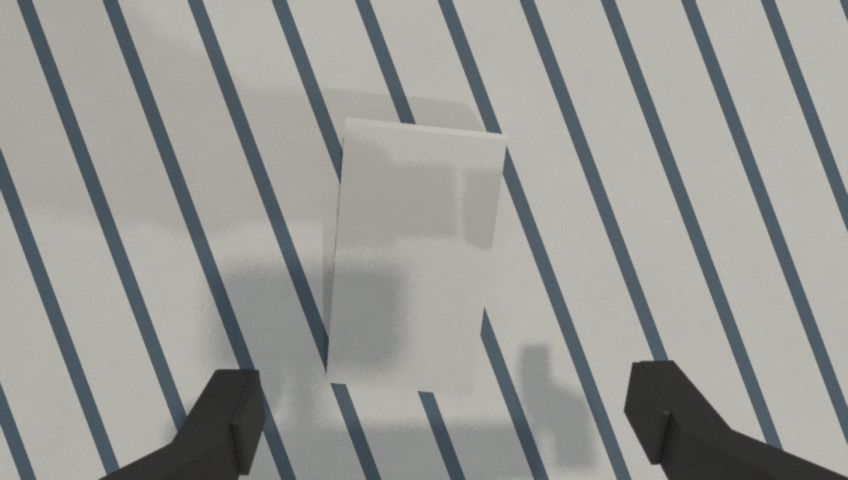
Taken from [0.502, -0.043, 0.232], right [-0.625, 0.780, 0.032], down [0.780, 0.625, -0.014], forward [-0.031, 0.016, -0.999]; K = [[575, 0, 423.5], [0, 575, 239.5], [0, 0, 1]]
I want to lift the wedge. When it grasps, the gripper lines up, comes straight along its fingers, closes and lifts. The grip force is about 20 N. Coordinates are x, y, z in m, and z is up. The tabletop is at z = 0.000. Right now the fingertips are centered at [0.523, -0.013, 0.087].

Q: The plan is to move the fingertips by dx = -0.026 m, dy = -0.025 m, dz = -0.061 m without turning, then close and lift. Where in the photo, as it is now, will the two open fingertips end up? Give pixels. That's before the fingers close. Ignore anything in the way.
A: [295, 249] and [551, 246]

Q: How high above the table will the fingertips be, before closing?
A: 0.026 m

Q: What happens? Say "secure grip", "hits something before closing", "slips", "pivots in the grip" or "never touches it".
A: never touches it

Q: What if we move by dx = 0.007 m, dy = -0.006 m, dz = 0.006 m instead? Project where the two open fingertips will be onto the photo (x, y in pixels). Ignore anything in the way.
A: [217, 410] and [599, 401]

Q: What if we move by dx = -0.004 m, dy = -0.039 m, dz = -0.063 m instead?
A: [228, 274] and [484, 270]

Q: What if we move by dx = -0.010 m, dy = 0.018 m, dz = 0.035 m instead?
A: [322, 459] and [796, 447]
